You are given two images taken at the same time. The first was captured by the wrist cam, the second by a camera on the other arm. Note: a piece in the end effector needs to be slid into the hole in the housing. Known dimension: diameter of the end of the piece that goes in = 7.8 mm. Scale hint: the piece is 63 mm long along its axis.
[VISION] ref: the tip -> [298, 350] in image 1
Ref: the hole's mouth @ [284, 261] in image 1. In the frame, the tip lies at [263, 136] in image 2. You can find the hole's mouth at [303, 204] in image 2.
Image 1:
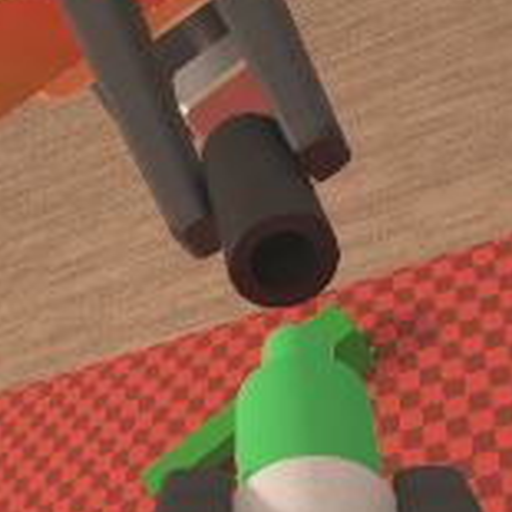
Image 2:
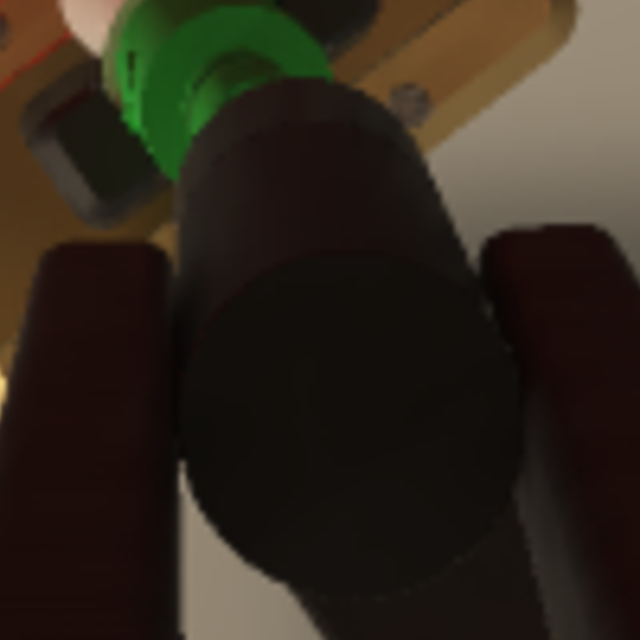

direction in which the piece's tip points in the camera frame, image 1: [0.02, -0.45, 0.89]

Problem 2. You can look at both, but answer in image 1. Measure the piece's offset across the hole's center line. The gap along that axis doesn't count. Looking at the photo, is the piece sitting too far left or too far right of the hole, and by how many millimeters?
Too far left, 2 mm

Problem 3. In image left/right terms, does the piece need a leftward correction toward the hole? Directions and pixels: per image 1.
No
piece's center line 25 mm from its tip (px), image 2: [204, 61]
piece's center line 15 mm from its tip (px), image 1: [306, 446]
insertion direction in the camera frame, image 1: [-0.11, -0.39, 0.91]
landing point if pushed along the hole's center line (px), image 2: [278, 222]
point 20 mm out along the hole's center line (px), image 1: [315, 354]

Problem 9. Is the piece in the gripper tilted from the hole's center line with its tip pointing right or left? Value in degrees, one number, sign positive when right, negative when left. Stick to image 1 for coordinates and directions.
8

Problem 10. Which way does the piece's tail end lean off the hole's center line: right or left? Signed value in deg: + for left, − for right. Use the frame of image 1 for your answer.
8
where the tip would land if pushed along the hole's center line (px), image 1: [270, 263]
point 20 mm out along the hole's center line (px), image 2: [284, 116]
